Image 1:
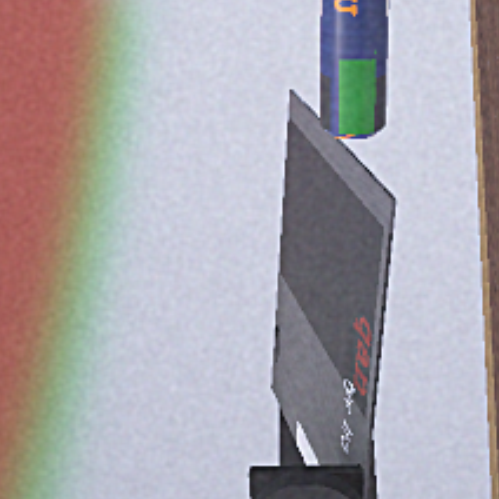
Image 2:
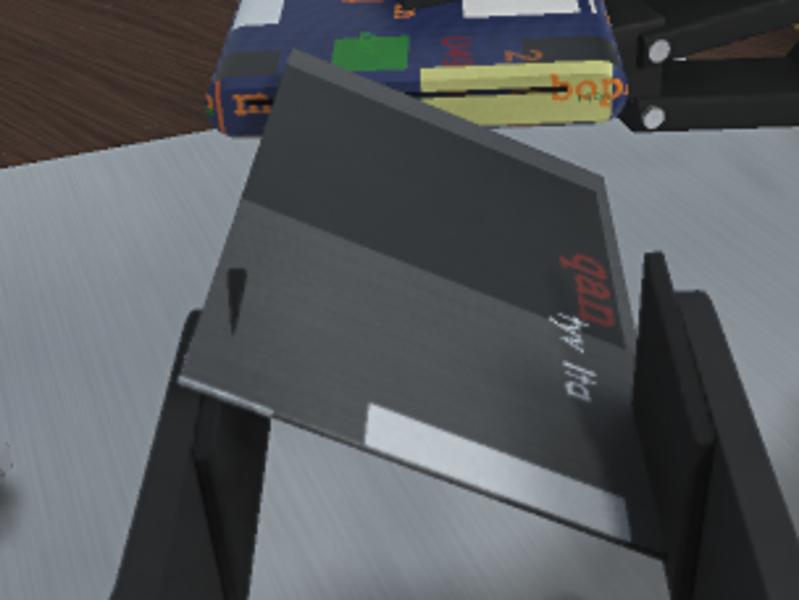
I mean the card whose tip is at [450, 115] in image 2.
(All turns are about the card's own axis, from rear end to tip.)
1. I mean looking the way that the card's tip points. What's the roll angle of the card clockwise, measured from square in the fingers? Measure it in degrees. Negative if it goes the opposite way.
26.2
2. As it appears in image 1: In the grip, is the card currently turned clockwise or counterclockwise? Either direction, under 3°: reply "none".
counterclockwise
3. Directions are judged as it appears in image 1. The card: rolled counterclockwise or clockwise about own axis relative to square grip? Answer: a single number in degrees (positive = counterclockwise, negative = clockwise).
26.2
